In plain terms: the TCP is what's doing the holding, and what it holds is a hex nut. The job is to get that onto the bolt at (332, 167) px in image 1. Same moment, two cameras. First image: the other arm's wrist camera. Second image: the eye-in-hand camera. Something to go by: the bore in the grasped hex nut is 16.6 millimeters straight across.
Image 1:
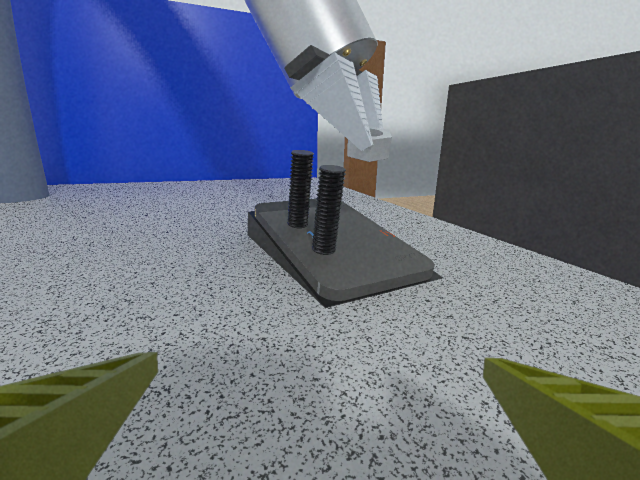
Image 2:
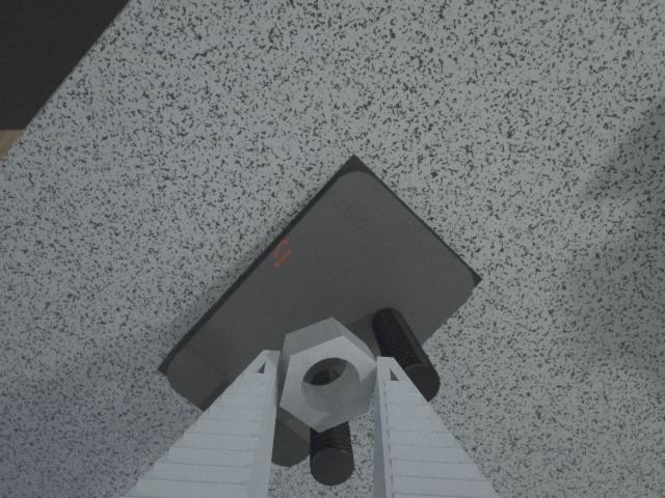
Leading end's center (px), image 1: (367, 153)
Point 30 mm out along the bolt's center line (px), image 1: (338, 112)
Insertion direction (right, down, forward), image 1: [-0.10, 0.89, 0.44]
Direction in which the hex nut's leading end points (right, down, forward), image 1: [-0.04, 0.82, 0.57]
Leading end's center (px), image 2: (321, 361)
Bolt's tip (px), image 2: (417, 385)
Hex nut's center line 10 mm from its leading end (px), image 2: (328, 378)
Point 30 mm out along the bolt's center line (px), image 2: (449, 450)
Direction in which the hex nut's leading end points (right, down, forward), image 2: [-0.21, -0.21, 0.96]
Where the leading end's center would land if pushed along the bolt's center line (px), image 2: (321, 353)
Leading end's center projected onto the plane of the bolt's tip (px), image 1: (366, 161)
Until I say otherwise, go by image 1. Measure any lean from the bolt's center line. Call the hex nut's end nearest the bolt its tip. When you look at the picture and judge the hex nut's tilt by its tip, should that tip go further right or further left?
The tip should go further left.
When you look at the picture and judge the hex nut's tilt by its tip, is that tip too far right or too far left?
The tip is too far right.
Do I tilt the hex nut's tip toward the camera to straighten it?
Yes.
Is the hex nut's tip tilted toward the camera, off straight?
No.
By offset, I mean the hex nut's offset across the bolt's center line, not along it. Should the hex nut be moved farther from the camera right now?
No
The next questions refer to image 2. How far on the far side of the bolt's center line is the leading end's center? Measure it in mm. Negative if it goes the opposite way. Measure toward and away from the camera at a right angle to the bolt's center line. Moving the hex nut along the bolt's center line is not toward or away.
-20.9
